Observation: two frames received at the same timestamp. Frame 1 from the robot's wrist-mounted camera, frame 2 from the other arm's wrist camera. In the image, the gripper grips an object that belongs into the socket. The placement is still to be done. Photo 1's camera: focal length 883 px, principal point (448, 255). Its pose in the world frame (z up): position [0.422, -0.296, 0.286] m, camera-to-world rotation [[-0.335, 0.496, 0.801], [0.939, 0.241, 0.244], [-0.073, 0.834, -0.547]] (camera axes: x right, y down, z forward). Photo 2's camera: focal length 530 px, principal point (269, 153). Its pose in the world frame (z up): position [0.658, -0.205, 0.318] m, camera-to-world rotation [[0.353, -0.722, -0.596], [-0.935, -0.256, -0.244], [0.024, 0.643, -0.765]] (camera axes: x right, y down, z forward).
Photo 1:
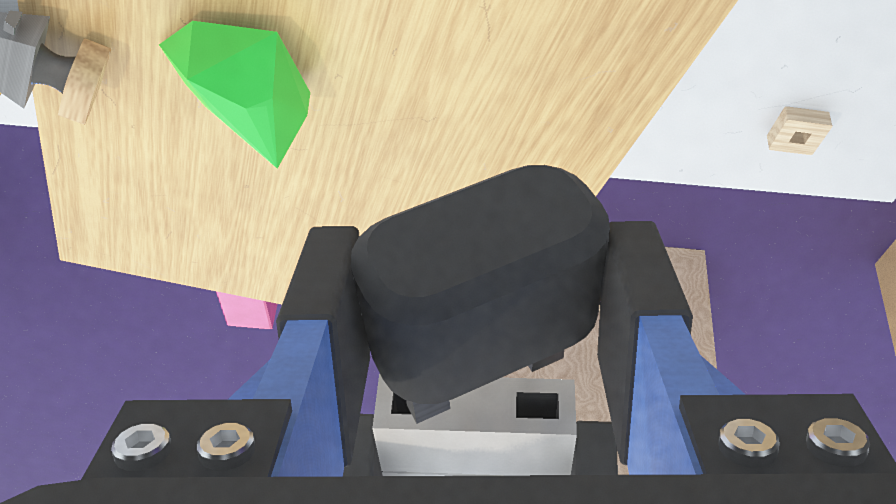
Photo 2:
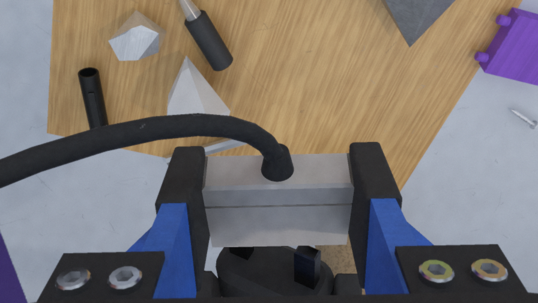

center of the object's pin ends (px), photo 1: (486, 382)
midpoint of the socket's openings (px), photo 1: (475, 403)
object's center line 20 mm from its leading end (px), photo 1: (483, 316)
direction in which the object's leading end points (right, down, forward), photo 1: [0.05, 0.63, 0.78]
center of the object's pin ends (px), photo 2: (271, 235)
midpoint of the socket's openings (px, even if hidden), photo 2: (278, 228)
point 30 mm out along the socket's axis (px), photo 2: (280, 285)
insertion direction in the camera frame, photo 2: [-0.03, -0.69, -0.72]
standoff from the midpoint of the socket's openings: 5 mm
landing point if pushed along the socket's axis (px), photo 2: (271, 225)
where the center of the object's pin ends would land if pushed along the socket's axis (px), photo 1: (486, 397)
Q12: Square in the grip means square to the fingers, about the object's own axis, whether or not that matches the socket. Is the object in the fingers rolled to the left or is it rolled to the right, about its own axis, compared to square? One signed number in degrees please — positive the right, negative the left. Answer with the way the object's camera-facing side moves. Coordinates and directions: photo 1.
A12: 26
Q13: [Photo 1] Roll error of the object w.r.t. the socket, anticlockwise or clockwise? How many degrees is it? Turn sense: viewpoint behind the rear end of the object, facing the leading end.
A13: anticlockwise, 29°
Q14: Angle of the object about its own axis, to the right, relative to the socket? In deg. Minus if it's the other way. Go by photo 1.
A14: 29
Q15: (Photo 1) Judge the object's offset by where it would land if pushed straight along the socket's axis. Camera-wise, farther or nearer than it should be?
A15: Farther
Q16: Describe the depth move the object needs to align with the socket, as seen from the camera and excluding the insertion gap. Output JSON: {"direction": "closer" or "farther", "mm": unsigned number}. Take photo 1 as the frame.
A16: {"direction": "closer", "mm": 1}
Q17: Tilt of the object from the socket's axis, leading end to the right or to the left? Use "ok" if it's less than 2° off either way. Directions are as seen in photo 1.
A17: ok
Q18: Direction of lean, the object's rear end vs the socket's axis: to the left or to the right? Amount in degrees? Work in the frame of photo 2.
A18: right, 1°
